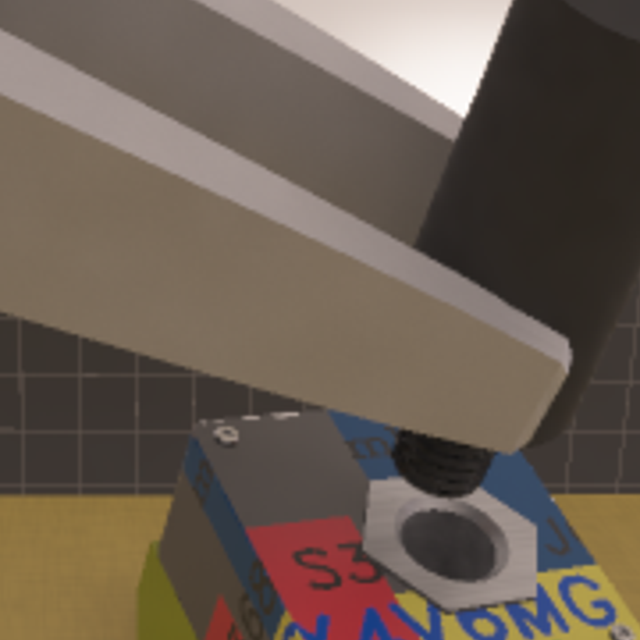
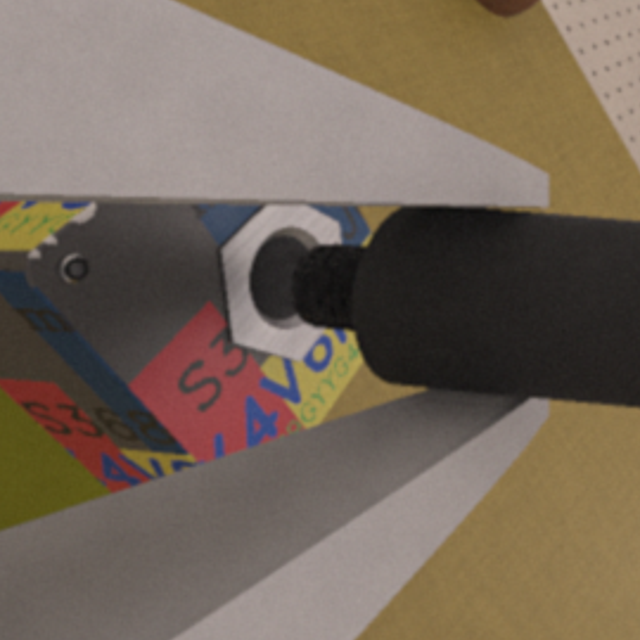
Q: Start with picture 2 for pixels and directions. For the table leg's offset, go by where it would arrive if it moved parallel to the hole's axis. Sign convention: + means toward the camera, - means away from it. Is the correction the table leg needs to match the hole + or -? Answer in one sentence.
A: The correction is -.
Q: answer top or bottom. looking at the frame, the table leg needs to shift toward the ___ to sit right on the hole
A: top
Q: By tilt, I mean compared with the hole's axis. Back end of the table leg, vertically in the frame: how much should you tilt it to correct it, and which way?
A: 3°, up
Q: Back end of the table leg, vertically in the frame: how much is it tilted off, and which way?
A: 3°, down
